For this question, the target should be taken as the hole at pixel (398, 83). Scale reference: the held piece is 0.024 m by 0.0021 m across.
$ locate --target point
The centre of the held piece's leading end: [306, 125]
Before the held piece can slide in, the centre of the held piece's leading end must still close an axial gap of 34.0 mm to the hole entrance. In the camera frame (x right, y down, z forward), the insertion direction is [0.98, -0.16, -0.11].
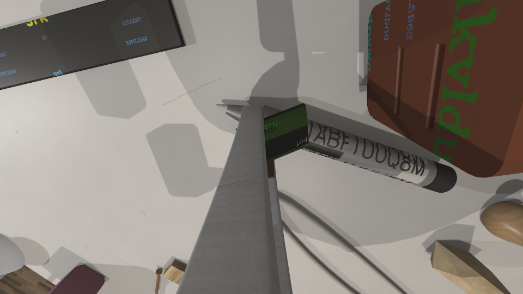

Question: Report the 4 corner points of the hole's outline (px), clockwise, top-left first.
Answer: [399, 48], [403, 47], [398, 115], [394, 113]
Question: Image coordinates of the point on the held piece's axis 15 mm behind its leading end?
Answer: [277, 137]
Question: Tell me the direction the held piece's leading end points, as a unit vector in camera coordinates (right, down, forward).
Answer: [0.92, -0.37, 0.10]
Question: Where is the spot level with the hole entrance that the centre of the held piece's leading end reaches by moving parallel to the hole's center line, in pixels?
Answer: [381, 113]
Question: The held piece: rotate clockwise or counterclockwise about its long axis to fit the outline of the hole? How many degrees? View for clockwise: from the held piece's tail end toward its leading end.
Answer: counterclockwise, 18°
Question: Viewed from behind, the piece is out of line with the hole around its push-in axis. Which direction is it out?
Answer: Clockwise
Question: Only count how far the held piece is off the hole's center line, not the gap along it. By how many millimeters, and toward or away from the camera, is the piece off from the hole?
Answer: 14.8 mm away from the camera.
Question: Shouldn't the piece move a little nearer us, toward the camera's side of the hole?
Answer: Yes
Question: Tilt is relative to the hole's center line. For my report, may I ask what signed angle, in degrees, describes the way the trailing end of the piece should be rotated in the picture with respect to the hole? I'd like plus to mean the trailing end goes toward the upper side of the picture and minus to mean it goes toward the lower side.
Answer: +11°
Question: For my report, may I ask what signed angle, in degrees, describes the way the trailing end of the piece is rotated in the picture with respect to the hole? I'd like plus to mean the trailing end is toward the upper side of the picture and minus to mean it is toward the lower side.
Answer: -11°
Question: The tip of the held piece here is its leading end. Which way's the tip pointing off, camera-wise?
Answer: Away from the camera.
